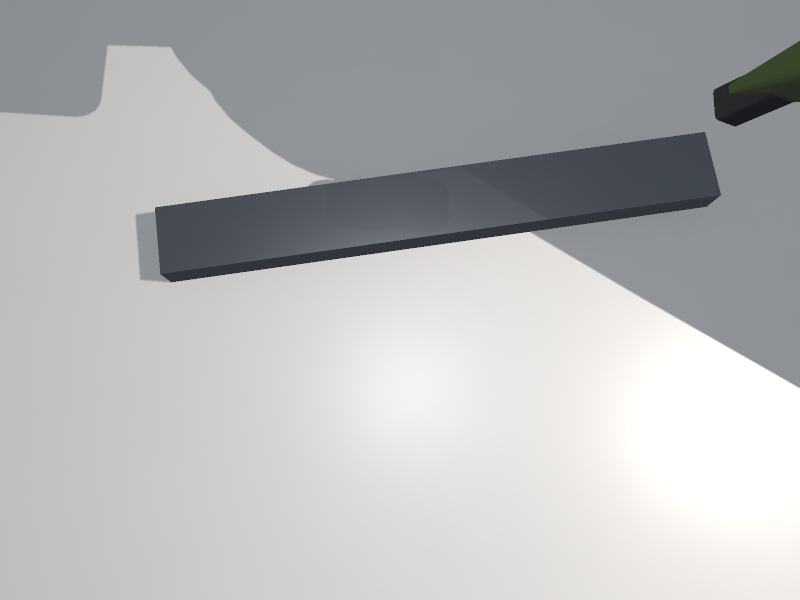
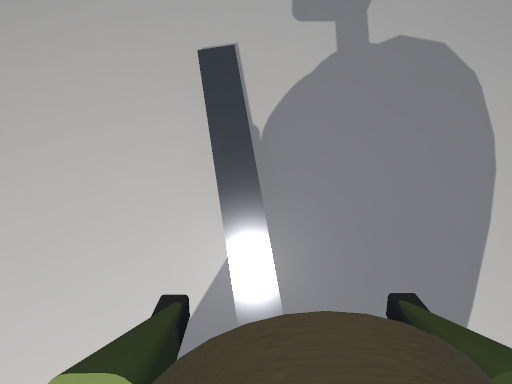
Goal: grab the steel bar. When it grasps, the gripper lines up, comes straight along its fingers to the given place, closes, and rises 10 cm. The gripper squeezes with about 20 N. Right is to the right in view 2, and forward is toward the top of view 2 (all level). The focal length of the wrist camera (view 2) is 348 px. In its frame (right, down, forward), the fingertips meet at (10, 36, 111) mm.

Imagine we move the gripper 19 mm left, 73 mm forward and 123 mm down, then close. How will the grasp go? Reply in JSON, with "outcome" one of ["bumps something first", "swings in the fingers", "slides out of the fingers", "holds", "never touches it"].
{"outcome": "holds"}
